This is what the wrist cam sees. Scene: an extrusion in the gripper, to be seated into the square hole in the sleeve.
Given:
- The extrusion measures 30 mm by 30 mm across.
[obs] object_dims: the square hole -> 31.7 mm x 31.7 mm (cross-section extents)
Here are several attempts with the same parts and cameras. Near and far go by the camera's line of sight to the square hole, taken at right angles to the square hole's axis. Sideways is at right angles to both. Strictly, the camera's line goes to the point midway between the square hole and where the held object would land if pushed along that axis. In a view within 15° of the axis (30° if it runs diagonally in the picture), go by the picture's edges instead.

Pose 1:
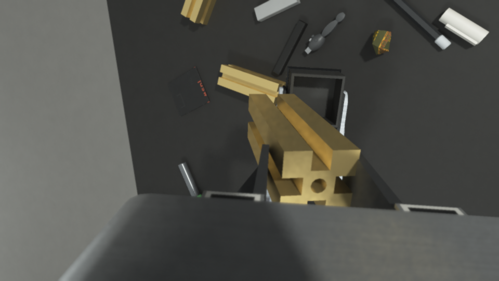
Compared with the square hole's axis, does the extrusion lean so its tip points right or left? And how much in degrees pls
Left, 11°
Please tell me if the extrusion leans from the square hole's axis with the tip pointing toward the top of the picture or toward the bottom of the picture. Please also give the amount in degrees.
Up, 2°
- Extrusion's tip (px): [270, 115]

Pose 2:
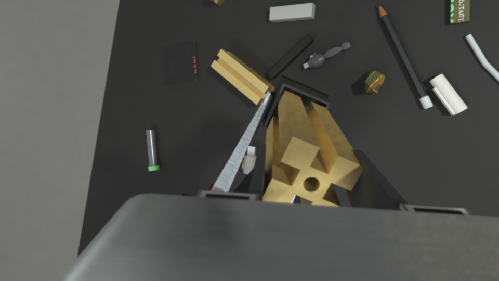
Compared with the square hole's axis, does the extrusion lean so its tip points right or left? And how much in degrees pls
0°
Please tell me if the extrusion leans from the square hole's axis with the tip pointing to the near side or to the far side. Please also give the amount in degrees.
0°
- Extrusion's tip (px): [295, 119]

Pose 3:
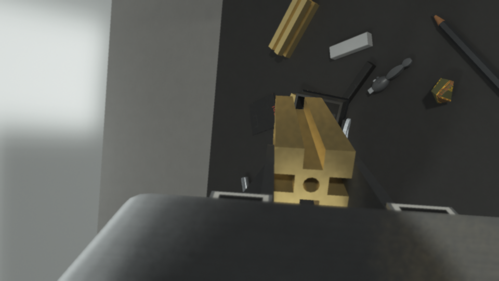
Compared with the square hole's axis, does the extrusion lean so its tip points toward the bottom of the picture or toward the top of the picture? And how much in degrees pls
Up, 16°
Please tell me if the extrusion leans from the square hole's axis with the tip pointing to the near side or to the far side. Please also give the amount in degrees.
Far side, 14°
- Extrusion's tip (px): [296, 118]

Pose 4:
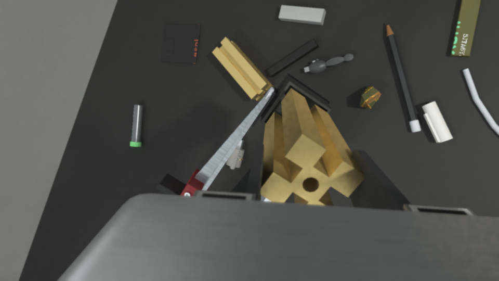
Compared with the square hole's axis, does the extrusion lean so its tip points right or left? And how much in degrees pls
0°
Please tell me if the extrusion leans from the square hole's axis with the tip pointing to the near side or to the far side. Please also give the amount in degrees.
0°
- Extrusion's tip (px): [296, 118]

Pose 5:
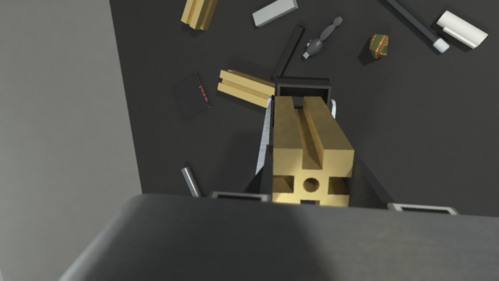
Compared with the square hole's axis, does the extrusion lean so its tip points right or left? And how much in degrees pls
0°
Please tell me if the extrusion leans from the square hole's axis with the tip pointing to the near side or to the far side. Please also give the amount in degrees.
0°
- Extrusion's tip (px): [296, 118]

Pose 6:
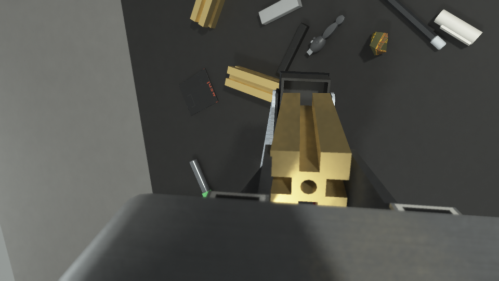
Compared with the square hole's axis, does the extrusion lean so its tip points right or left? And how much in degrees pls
Right, 3°
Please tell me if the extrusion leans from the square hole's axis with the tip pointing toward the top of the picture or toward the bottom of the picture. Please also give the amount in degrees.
Up, 2°
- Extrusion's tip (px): [305, 115]

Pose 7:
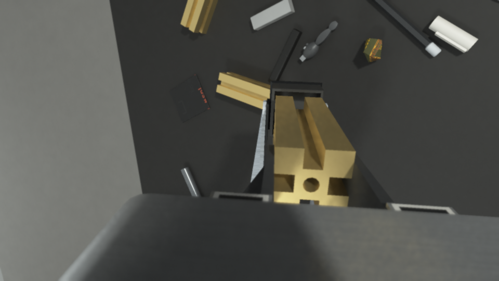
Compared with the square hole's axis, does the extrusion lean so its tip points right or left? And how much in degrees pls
0°
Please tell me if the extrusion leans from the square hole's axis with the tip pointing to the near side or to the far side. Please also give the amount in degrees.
0°
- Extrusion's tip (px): [296, 118]

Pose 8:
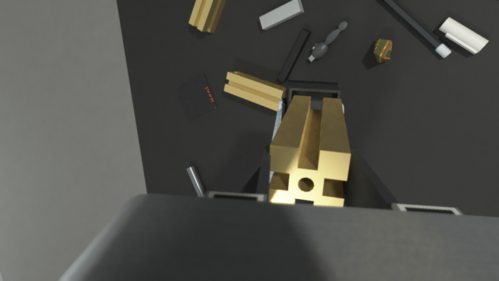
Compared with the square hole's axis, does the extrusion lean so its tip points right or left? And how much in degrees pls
Right, 8°
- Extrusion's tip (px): [314, 119]
